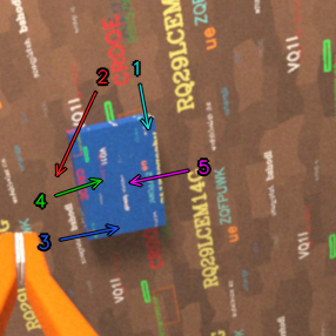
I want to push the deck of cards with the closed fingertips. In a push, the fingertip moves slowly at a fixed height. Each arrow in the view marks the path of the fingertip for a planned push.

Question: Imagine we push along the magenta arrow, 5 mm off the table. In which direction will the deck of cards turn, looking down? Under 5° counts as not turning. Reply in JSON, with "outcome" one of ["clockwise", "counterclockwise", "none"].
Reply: {"outcome": "clockwise"}
